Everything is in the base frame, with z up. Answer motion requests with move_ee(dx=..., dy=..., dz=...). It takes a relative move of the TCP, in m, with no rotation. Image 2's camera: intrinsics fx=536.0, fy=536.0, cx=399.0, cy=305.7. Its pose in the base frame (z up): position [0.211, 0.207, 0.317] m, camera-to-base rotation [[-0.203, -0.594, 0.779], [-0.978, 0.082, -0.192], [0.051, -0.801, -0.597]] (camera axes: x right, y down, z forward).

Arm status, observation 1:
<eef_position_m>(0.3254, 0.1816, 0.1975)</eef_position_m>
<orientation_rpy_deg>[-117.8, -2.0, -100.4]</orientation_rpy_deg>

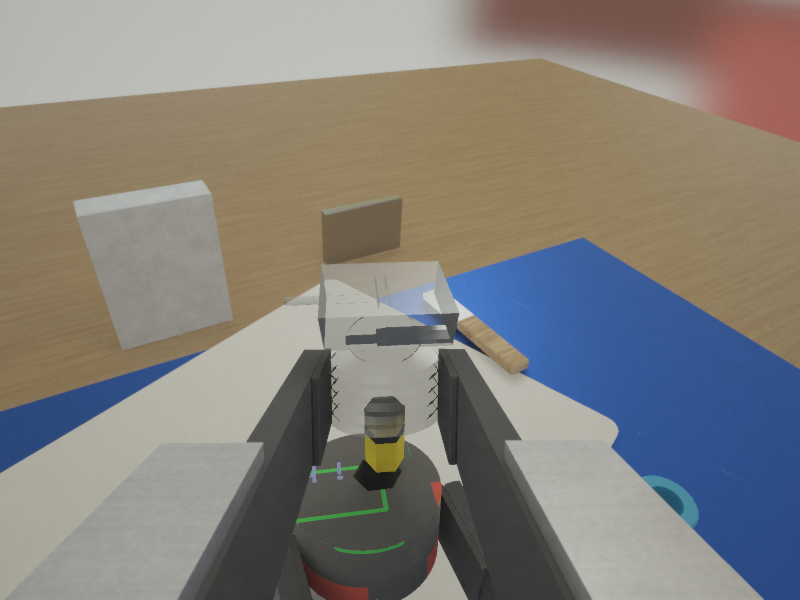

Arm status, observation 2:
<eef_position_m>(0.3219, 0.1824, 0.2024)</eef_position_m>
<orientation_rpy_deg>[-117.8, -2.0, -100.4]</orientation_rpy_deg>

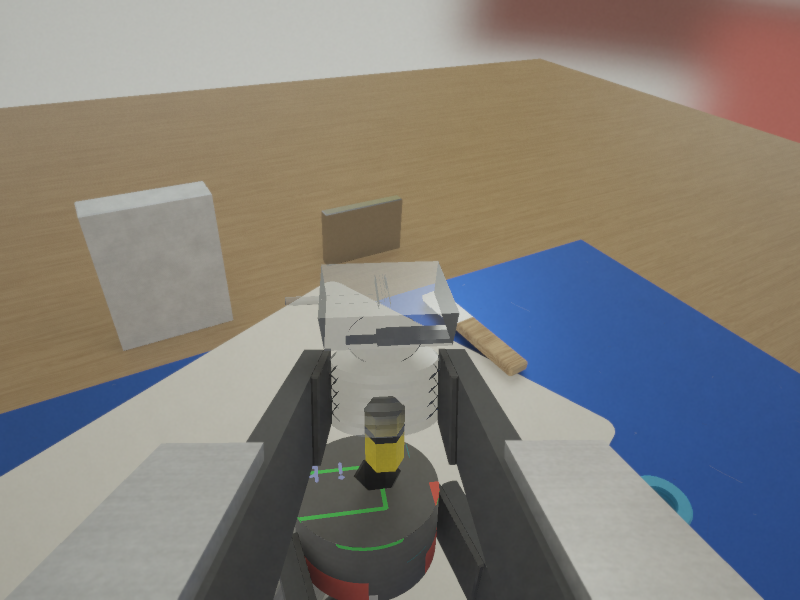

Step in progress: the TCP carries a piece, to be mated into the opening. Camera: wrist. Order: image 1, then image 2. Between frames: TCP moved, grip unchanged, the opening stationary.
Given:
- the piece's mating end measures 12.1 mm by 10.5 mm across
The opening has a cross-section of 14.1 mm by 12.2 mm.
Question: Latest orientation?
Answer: [-117.8, -2.0, -100.4]
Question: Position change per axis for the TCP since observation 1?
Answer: (-0.0035, 0.0008, 0.0049)
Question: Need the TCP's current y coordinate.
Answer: 0.1824 m
